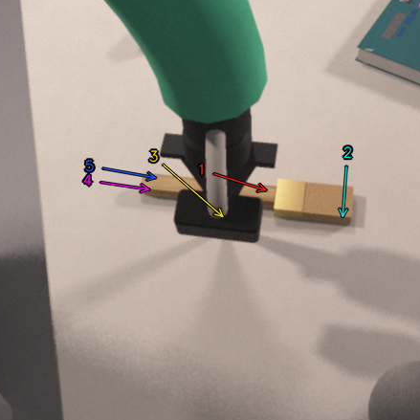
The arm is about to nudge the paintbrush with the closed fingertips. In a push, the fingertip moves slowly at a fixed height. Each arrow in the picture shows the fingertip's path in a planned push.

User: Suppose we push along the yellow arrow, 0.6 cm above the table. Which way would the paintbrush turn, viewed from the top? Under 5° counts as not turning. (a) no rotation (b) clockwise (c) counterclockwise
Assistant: c
